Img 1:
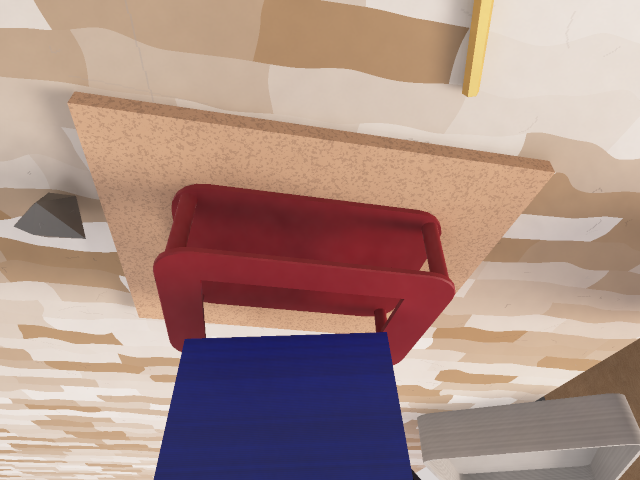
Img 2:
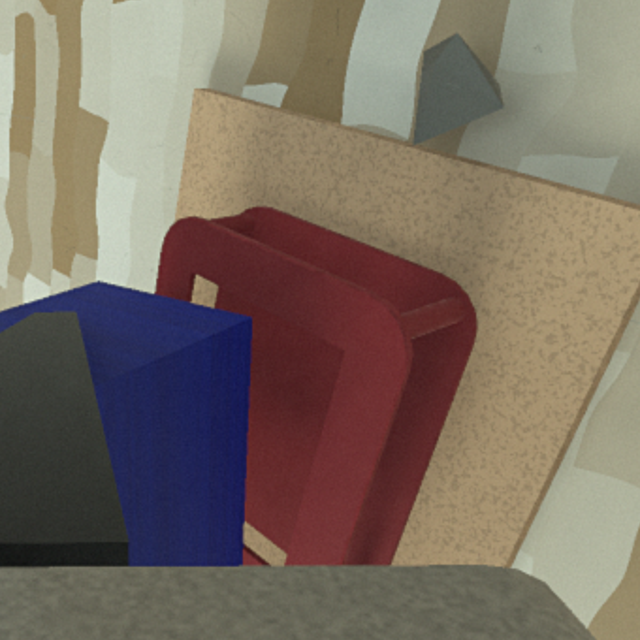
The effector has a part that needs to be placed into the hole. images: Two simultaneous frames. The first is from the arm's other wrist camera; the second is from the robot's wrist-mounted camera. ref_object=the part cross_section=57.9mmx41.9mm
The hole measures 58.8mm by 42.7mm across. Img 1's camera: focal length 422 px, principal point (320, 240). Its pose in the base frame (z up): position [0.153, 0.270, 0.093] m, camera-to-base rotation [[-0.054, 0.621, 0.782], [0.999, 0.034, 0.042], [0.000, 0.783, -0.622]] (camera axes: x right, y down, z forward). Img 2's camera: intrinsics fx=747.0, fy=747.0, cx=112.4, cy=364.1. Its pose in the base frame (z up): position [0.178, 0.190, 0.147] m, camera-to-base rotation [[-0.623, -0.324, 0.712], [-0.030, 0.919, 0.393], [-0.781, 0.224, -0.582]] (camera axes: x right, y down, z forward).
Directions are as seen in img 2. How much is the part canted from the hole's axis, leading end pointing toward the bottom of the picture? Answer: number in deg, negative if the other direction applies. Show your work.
Leading end at (169, 420)
10 mm back along its center line: (140, 436)
If it were straight, that would be at (135, 432)
The difference has a component of 4.8 px toward the bottom of the picture
At about 4.63 px/mm, that's 4.8 / 4.63 = 1.0 mm
Its rear end leans asin(1.0 / 10) = 6° that way, so its leading end points toward the top of the picture
Answer: -6

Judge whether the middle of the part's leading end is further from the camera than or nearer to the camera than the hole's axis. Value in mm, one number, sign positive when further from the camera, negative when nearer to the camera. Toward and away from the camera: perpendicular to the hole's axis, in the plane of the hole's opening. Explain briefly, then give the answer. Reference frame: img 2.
Img 2: leading end at (169, 420), hole at (235, 425)
Img 1: leading end at (290, 371), hole at (295, 324)
Let g be the gap along the axis, d the offset away from img 2's camera, and s the offset downward in img 2
s ≈ -6.3 mm
In img 2 it looks 13.1 mm out along the axis: 0.73 g + 0.68 d + 0.02 s = 13.1
In img 1 it looks -1.2 mm across the axis (right is positive): 0.61 d + 0.79 s = -1.2
Solving: g = 12.4 mm, d = 6.2 mm
Answer: 6.2

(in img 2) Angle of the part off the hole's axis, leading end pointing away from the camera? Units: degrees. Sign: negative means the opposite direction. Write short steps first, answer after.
If it were straight, the part would be seen about 52° from end-on
It's seen about 47° from end-on
Its rear end leans 52 - 47 = 5° nearer to the camera, so its leading end points further from the camera
Answer: 5

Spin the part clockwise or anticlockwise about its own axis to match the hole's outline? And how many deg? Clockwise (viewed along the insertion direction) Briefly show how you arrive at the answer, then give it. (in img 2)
Across its leading end, its midline runs from (169, 297) to (170, 528)
Matched to the hole, that would run from (188, 303) to (154, 519)
So it's rolled about 10° anticlockwise
Answer: 10° clockwise

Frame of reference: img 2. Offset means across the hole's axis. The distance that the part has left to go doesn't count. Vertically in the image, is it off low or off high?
High

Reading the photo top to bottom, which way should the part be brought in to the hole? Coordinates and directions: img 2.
Toward the bottom
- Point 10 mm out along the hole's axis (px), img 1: (294, 353)
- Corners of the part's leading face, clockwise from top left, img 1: (184, 338), (386, 331), (374, 398), (211, 404)
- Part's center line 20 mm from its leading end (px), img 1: (289, 435)
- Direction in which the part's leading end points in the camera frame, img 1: [-0.04, -0.70, 0.72]
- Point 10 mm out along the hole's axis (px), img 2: (204, 437)
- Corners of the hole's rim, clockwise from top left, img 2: (191, 271), (345, 350), (279, 579), (156, 478)
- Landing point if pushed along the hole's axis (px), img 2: (208, 406)
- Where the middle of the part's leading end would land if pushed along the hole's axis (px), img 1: (291, 336)

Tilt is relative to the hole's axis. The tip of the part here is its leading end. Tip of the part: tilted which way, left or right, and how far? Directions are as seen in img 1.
2° to the left

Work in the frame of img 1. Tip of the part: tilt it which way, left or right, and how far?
2° to the right
